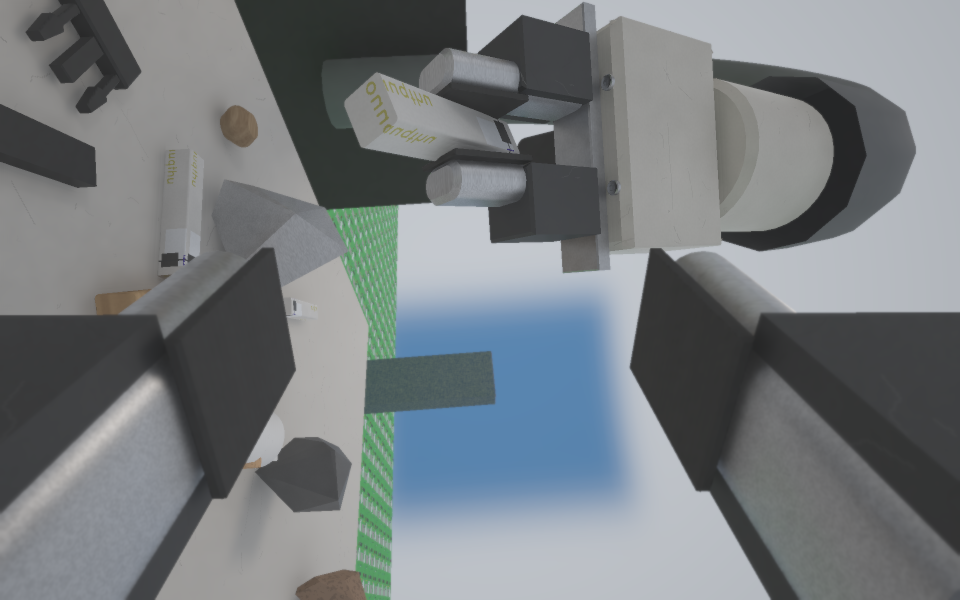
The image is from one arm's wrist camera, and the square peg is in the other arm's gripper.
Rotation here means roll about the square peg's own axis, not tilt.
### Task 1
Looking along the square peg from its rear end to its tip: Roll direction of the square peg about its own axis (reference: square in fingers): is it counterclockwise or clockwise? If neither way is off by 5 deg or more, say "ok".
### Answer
clockwise

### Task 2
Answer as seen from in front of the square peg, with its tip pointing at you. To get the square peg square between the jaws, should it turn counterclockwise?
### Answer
no

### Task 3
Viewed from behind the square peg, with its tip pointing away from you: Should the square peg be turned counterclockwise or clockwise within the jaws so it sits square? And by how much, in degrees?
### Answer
counterclockwise, 19 deg

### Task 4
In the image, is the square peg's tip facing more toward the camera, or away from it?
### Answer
toward
